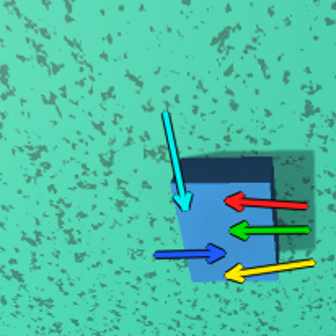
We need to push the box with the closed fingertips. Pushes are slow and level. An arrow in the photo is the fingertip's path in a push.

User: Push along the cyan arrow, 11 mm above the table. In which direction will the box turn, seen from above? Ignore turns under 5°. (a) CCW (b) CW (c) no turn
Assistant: a

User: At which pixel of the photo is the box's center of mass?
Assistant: (230, 221)

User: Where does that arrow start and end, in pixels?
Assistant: From (165, 113) to (185, 208)
